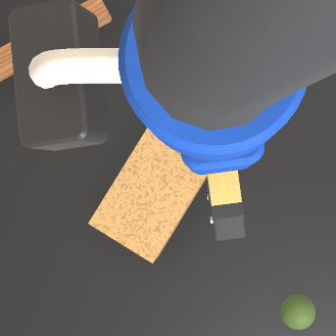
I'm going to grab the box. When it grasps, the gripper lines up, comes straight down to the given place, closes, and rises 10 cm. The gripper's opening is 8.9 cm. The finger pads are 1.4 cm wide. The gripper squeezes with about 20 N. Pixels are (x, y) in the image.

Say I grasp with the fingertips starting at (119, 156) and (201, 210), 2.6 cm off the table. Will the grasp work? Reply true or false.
true
